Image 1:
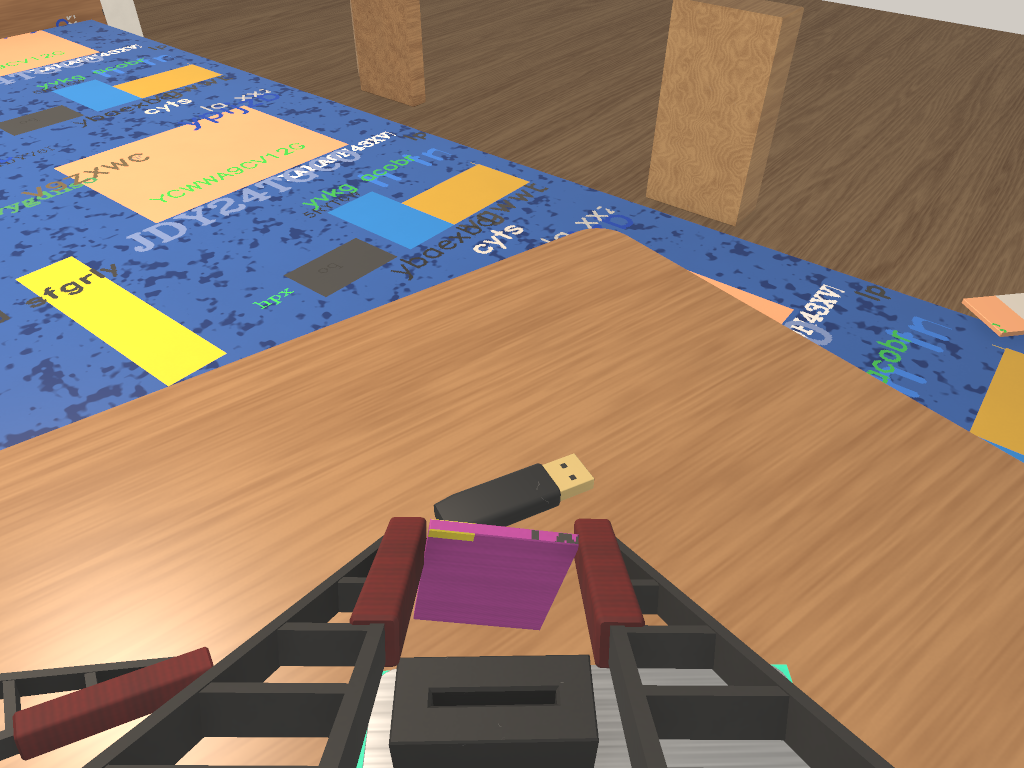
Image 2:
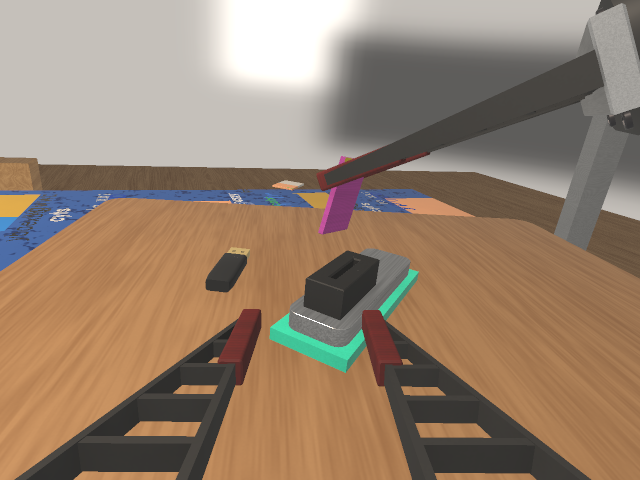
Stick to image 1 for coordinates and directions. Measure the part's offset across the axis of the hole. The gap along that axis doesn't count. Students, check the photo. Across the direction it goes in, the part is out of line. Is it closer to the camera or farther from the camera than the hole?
Farther
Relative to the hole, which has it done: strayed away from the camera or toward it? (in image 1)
away
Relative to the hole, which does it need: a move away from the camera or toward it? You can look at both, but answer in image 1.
toward
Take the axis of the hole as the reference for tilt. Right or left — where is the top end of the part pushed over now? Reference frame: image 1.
It is pushed over to the right.
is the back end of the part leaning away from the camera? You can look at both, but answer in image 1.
no
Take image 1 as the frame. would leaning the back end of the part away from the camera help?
yes
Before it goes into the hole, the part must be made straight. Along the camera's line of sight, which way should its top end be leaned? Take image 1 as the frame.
Away from the camera
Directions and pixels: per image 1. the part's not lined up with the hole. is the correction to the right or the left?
to the right
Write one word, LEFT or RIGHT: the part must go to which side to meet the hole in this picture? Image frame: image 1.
RIGHT
